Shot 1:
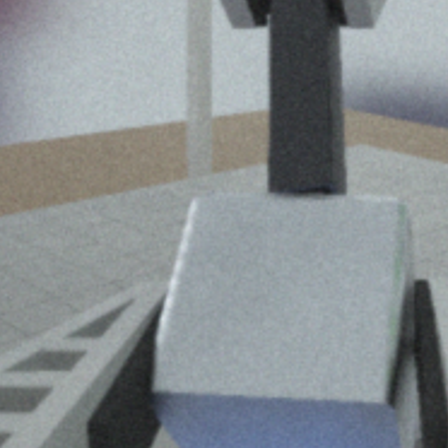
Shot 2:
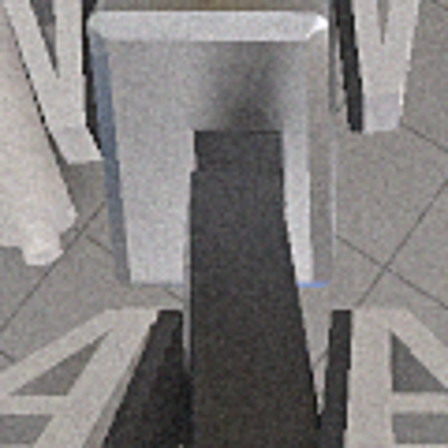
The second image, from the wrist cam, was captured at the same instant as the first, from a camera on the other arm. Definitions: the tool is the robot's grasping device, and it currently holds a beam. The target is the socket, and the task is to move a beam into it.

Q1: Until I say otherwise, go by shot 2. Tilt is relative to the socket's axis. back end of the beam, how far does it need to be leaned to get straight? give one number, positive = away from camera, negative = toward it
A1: +9°
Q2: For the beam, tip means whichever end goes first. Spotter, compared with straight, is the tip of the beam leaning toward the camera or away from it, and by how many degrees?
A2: Away from the camera, 9°
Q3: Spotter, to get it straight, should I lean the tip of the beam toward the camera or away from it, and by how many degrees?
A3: Toward the camera, 9°
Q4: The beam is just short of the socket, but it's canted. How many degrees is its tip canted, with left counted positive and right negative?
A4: +6°
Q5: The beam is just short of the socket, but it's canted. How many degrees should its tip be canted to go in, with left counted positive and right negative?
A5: -6°
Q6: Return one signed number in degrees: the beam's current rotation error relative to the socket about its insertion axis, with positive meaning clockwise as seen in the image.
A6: 8
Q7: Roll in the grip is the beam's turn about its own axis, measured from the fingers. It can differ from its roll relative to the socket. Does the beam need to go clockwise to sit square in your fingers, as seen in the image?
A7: No
